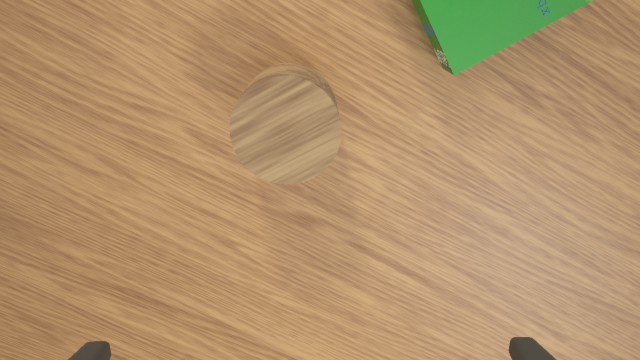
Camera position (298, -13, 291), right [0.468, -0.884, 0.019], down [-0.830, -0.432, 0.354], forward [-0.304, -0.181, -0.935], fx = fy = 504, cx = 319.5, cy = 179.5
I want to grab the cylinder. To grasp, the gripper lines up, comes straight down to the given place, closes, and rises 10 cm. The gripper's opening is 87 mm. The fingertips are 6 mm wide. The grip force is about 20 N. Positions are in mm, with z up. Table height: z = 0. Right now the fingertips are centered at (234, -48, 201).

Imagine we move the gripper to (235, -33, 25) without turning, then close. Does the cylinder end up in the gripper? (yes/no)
yes

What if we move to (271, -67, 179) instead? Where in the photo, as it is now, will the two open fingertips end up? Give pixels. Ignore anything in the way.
(273, 204) and (629, 202)

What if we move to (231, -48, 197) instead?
(114, 344) and (495, 340)

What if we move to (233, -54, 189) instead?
(152, 329) and (509, 326)

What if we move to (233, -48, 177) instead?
(143, 289) and (473, 287)
